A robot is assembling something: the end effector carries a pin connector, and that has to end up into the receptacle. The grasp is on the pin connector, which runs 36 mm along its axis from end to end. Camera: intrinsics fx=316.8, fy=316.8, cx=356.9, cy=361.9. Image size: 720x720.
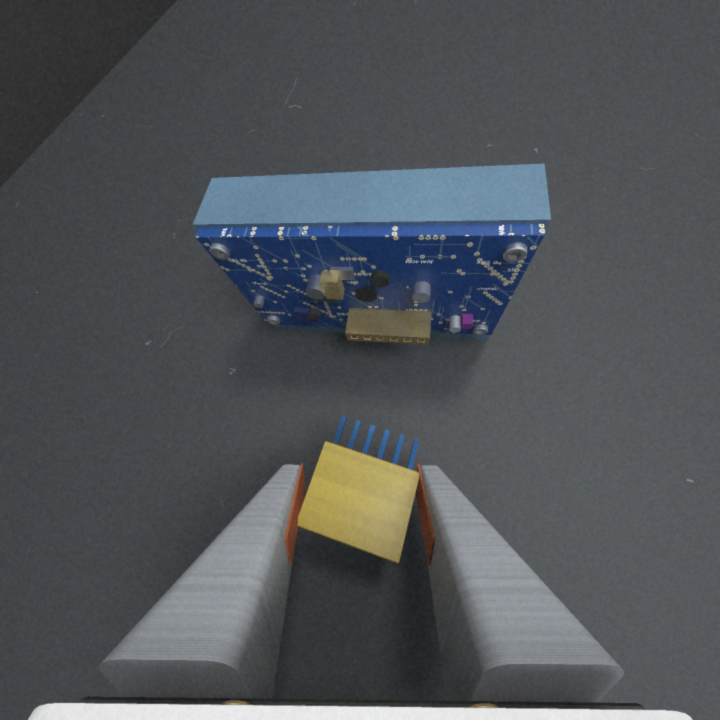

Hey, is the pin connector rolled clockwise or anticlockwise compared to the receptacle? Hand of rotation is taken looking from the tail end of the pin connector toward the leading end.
clockwise
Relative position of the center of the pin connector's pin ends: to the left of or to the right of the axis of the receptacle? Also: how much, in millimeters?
right, 0.9 mm
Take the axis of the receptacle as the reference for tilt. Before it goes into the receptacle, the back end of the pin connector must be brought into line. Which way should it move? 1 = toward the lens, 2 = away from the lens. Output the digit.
2
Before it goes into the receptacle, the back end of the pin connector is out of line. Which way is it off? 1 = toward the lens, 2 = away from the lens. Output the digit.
1
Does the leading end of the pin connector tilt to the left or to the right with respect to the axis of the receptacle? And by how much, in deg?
right, 10°
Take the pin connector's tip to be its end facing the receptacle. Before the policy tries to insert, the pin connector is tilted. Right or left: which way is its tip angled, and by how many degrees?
Right, 10 degrees
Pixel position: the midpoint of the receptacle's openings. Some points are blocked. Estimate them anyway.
[387, 339]
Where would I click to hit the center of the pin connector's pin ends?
[380, 428]
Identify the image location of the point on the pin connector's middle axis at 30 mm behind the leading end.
[352, 522]
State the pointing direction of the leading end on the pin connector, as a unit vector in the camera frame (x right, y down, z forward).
[0.31, -0.88, 0.37]
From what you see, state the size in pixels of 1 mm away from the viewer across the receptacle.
1.2
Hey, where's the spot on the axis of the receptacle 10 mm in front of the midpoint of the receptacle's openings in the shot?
[384, 363]
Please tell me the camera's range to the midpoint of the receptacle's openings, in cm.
12.0 cm
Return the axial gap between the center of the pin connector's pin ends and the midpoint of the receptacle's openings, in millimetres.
33.6 mm
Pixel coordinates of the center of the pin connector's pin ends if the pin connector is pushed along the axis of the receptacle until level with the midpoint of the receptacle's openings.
[389, 339]
